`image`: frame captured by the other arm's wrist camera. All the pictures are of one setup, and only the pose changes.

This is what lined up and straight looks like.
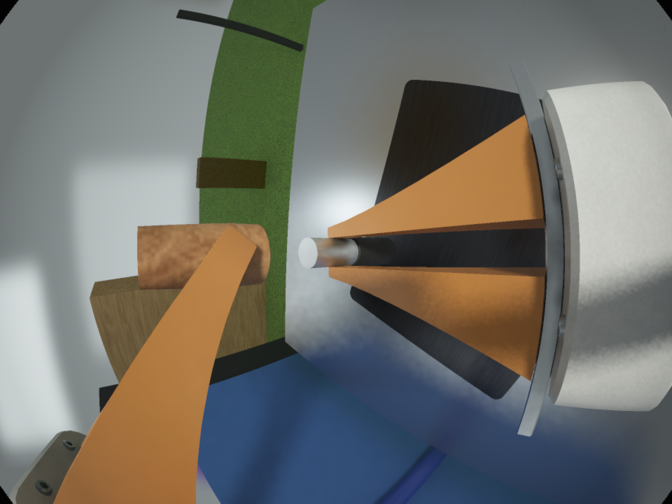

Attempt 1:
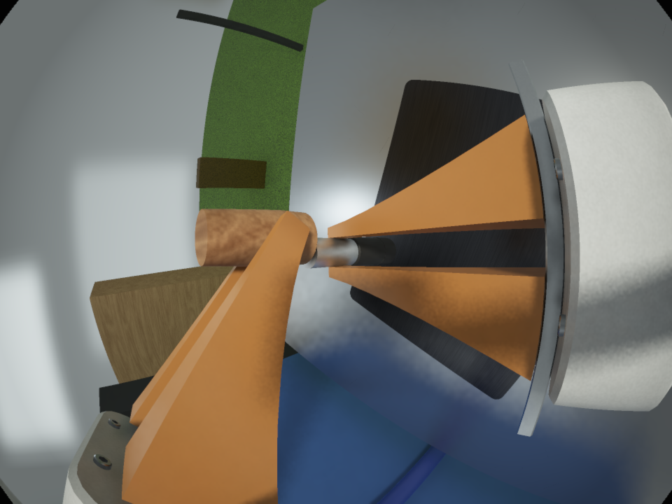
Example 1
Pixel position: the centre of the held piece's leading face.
[301, 238]

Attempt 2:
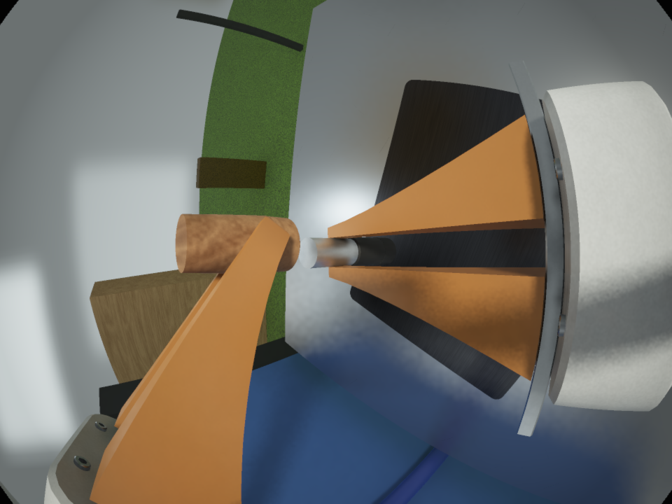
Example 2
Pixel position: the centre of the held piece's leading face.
[284, 244]
